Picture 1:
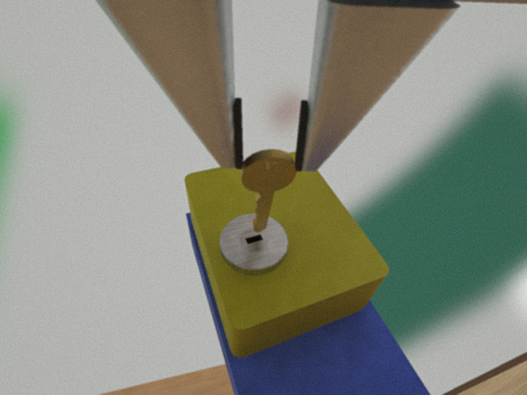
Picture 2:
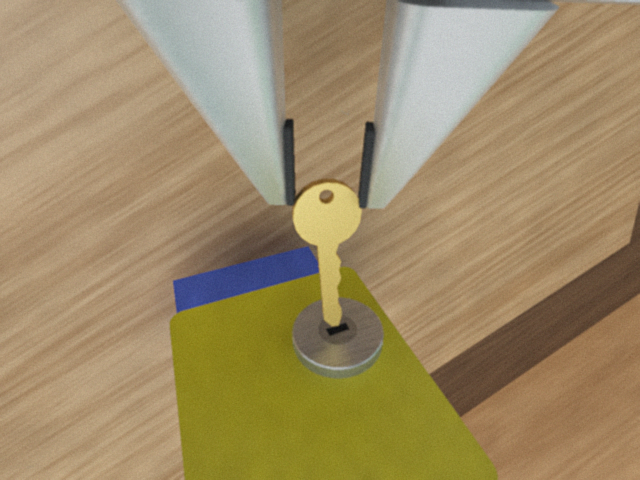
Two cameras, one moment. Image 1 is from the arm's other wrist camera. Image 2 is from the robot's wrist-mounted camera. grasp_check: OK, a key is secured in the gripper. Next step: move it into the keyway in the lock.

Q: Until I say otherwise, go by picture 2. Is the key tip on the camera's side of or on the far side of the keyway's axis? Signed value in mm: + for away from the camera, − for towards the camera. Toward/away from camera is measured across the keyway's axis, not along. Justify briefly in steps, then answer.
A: Picture 2: tip at [334, 323], keyway at [337, 329]
Picture 1: tip at [257, 229], keyway at [254, 239]
Let g be the gap along the axis, d the offset away from picture 2's camera, and s the offset to the right in picture 2
s ≈ -1.0 mm
In picture 2 it looks 1.9 mm out along the axis: 0.64 g + 0.77 d = 1.9
In picture 1 it looks 4.1 mm out along the axis: 0.58 g - 0.81 d + 0.02 s = 4.1
Solving: g = 4.9 mm, d = -1.6 mm
Answer: -1.6
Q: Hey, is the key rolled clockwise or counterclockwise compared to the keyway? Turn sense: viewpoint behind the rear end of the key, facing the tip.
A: Clockwise
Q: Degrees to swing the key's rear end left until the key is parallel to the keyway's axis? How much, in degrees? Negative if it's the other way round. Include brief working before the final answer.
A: Tip at [334, 323]
30 mm back along its center line: [328, 239]
If it were straight, that would be at [335, 247]
The difference has a component of 6.8 px left
At about 3.68 px/mm, that's 6.8 / 3.68 = 1.8 mm
Its rear end leans asin(1.8 / 30) = 3° that way, so its tip points right
Answer: -3
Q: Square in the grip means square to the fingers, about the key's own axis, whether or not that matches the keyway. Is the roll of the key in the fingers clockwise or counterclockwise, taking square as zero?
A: Counterclockwise
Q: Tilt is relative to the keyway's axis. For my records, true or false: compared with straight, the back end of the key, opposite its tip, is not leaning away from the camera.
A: False
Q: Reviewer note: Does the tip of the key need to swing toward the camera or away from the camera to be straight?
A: The tip needs to swing 8° away from the camera.
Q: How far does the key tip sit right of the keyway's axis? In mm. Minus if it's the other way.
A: -1.0
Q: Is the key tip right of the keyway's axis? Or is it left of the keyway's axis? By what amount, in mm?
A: Left, 1.0 mm
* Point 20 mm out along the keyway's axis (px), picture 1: [255, 209]
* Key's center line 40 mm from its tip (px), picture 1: [268, 168]
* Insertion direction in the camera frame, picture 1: [-0.06, 0.68, 0.73]
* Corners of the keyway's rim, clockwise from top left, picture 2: [325, 328], [345, 322], [349, 329], [329, 336]
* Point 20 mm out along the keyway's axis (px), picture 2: [338, 284]
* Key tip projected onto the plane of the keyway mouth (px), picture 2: [334, 333]
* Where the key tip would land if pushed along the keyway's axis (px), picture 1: [256, 236]
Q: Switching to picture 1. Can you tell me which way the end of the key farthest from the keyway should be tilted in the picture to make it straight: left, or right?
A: Left
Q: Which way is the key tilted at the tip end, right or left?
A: Left
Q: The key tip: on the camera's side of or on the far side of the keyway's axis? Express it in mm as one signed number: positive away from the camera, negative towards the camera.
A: 1.6
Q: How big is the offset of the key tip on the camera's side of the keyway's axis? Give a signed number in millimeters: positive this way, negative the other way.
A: -1.6
